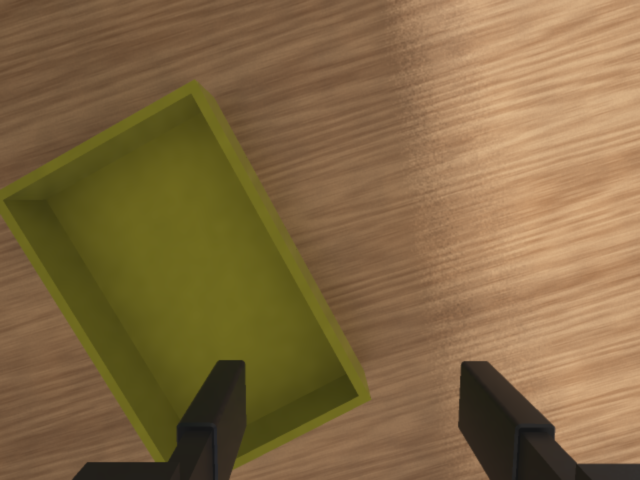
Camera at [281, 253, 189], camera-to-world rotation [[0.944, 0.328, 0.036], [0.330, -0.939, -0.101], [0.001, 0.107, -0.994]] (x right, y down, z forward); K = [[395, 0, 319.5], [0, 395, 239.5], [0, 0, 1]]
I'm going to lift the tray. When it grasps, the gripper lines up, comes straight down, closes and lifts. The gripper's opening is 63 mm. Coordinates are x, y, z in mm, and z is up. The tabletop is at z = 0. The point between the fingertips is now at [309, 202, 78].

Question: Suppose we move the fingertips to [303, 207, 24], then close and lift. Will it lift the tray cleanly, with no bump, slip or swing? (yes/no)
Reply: yes

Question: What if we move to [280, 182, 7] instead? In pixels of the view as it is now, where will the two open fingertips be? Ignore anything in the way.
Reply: [201, 338] and [333, 339]

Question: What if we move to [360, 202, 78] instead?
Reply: [406, 445] and [615, 446]

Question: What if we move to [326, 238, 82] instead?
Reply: [341, 302] and [567, 303]

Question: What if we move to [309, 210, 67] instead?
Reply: [260, 354] and [456, 355]
